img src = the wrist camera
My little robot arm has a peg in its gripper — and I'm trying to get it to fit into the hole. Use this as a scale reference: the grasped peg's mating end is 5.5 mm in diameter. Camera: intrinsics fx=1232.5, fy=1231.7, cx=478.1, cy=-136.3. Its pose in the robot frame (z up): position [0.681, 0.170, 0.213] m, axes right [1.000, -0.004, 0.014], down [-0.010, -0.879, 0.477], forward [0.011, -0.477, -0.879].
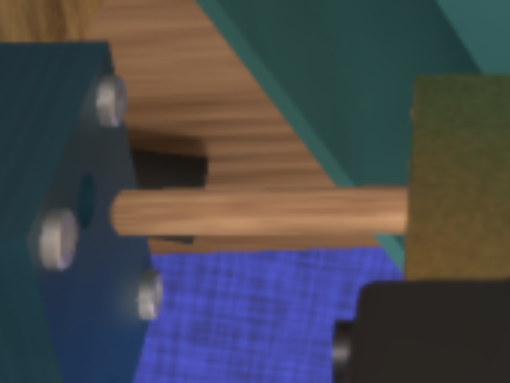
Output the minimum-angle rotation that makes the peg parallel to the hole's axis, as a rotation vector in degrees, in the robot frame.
[0, 8, -7]
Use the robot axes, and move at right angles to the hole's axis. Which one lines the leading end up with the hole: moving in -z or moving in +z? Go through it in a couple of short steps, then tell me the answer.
Move down in the image ≈ -1.5 mm, along [0.01, -0.72, 0.69]
Move away from the camera ≈ -2.8 mm, along [0.01, -0.69, -0.72]
z: -1.5 × 0.69 + -2.8 × -0.72 = 1.0 mm
So: +z
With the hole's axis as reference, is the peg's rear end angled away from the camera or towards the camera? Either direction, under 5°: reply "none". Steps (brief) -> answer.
If it were straight, the peg would be seen about 74° from end-on
It's seen about 63° from end-on
Its rear end leans 74 - 63 = 11° towards the camera, so its leading end points away from the camera
So: Towards
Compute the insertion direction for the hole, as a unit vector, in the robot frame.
[-1.00, -0.01, 0.00]
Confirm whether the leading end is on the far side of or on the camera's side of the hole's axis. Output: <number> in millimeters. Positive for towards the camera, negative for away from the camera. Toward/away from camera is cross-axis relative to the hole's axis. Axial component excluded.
-2.8
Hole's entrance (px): (86, 200)
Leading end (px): (116, 212)
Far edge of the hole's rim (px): (94, 200)
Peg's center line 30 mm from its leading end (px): (350, 210)
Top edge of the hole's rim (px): (88, 172)
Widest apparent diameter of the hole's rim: 56 px
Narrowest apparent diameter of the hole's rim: 16 px
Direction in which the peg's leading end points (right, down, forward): [-0.98, 0.06, 0.18]
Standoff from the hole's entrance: 2.9 mm
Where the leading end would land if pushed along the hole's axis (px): (92, 213)
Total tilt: 11°
